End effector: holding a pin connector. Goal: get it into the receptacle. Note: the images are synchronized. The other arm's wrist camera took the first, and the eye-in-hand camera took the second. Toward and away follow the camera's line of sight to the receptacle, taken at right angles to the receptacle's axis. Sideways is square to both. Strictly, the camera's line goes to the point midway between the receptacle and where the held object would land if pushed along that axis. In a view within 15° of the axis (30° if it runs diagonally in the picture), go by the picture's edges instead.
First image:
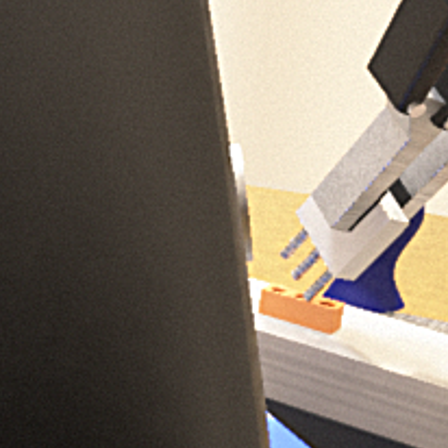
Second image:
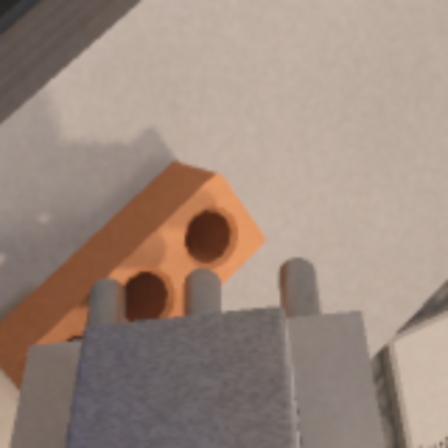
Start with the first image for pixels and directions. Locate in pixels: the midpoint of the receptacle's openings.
(302, 296)
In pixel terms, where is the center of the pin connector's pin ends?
(295, 276)
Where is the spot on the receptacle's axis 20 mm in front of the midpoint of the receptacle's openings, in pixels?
(313, 231)
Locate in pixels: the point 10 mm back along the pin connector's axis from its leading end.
(315, 254)
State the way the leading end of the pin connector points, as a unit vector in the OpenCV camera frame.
[-0.53, 0.56, 0.63]
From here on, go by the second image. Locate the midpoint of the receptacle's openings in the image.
(146, 299)
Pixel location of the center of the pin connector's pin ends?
(202, 284)
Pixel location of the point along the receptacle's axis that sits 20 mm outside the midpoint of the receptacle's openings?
(271, 356)
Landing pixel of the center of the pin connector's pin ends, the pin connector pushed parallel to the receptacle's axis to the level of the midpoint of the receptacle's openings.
(172, 271)
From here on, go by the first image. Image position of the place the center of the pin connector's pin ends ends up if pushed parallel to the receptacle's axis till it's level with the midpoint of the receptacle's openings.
(292, 293)
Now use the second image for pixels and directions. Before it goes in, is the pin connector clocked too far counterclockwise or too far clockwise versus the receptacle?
clockwise
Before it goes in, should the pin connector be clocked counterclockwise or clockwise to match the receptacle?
counterclockwise
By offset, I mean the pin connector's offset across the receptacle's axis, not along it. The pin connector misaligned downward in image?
No
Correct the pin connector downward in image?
Yes
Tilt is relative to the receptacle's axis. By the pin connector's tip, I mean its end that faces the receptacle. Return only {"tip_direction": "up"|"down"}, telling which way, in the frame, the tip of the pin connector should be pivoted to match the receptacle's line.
{"tip_direction": "down"}
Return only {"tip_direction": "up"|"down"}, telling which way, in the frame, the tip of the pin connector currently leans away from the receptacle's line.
{"tip_direction": "up"}
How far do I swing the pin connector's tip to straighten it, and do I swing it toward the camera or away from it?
19.8°, toward the camera
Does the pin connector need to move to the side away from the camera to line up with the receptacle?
No
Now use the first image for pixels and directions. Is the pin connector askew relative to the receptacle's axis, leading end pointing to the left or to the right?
Left
